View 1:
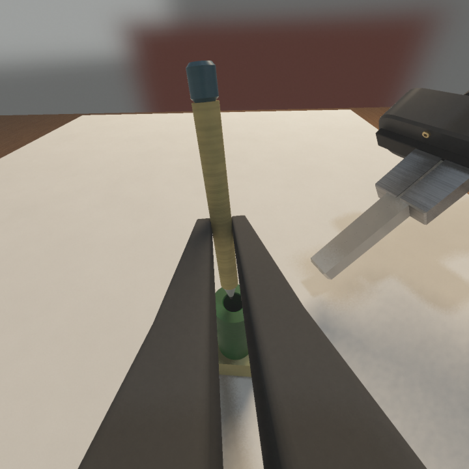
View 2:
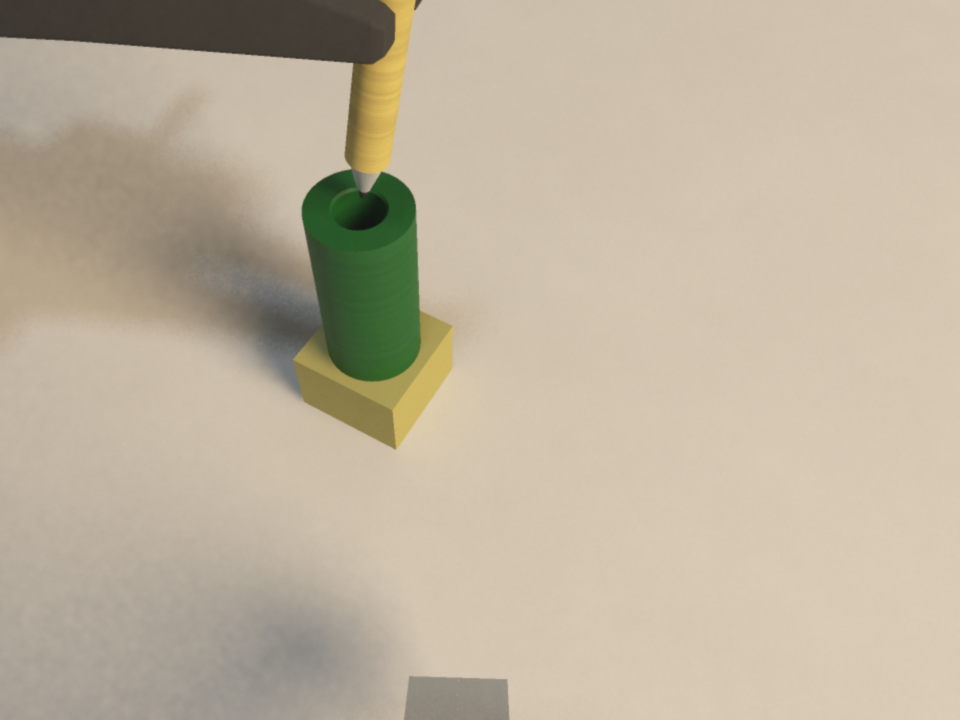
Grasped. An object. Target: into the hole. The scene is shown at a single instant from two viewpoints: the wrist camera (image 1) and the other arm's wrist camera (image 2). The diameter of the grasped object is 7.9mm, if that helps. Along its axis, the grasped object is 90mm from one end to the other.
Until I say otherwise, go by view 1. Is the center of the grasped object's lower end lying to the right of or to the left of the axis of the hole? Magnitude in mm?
0.9 mm left
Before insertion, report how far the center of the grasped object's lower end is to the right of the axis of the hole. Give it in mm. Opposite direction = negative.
-0.9
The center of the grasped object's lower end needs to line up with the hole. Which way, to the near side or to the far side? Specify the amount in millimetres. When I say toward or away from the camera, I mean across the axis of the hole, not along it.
0.5 mm to the near side
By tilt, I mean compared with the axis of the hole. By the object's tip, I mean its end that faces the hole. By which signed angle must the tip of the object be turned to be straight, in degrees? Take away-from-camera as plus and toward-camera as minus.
+9°
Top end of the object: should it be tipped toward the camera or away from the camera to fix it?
toward
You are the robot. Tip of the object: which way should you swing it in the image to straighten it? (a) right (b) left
b
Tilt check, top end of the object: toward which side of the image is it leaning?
Left
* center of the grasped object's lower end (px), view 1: x=231, y=298
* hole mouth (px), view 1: x=233, y=302
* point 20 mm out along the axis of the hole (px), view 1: x=232, y=275
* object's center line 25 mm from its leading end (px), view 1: x=226, y=257
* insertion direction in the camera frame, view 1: [0.02, 0.75, 0.66]
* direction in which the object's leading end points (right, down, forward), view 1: [0.08, 0.84, 0.54]
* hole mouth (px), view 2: x=359, y=208
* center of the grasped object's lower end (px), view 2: x=362, y=197
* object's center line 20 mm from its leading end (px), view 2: x=373, y=112
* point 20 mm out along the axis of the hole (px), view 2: x=349, y=122
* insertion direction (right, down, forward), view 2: [-0.04, 0.56, 0.83]
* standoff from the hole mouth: 2.2 mm
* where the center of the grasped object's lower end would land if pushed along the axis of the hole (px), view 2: x=363, y=205
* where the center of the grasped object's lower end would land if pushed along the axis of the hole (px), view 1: x=231, y=301
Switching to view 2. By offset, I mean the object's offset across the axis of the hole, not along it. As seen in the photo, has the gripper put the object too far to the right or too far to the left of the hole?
It has put it too far to the right.
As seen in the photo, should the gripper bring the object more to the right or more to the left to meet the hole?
It should bring it more to the left.
